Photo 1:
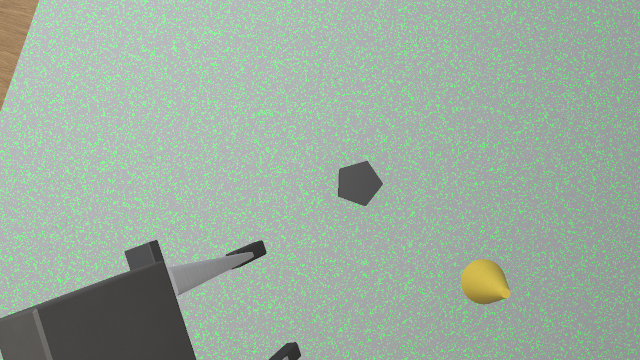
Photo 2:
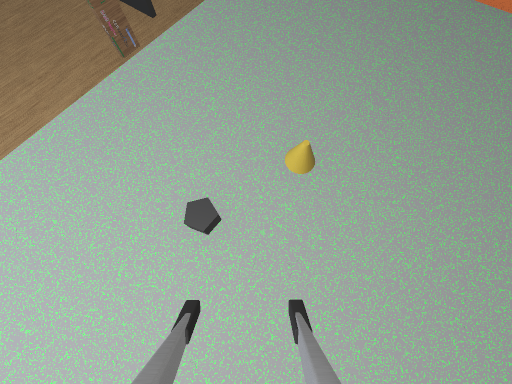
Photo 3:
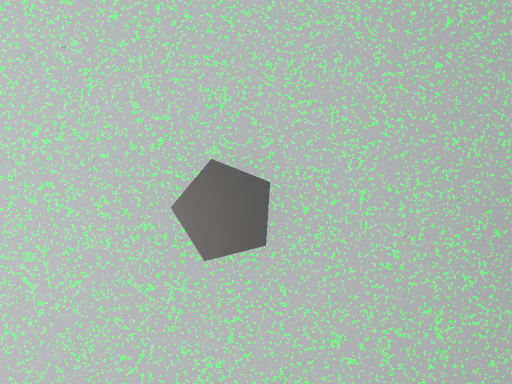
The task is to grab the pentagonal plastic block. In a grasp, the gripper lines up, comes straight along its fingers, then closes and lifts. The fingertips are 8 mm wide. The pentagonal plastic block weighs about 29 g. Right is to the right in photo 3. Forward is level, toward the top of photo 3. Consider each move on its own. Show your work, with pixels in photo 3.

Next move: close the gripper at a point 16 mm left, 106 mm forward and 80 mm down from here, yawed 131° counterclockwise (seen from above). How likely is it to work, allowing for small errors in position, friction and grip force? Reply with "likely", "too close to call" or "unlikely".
Open fingertips: (164, 143) and (175, 298)
Their height above the table: 23 mm
Way in: clear.
The fingers overlap it by 6 mm from their tips.
They meet a corner or a slope.
That's too steep for friction to hold.
Answer: unlikely

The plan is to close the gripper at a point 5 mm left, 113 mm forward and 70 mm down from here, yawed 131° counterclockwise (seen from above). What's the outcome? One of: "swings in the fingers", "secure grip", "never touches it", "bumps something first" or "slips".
Open fingertips: (185, 122) and (197, 285)
Their height above the table: 33 mm
Way in: clear.
Between the pads: nothing. They close 5 mm short of it.
Answer: never touches it

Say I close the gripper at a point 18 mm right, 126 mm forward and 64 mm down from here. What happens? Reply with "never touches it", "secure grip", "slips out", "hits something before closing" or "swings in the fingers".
Open fingertips: (181, 119) and (316, 220)
Their height above the table: 39 mm
Way in: clear.
Between the pads: nothing. They close 21 mm to the side of it.
Answer: never touches it
